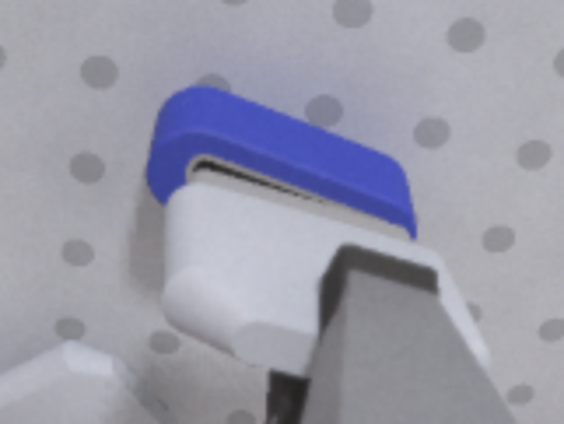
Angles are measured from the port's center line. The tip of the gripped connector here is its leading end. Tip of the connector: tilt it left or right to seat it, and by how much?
Right by 5°
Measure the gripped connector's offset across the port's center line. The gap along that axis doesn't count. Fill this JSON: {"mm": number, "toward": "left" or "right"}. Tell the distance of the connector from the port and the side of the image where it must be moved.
{"mm": 1.5, "toward": "left"}
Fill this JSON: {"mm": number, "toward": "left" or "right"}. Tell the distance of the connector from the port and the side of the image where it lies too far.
{"mm": 1.5, "toward": "right"}
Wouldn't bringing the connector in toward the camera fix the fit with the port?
No
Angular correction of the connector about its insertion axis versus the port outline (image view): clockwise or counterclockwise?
clockwise
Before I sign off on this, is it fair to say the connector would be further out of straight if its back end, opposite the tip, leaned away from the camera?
No
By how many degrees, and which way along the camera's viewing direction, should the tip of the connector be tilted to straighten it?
11° toward the camera
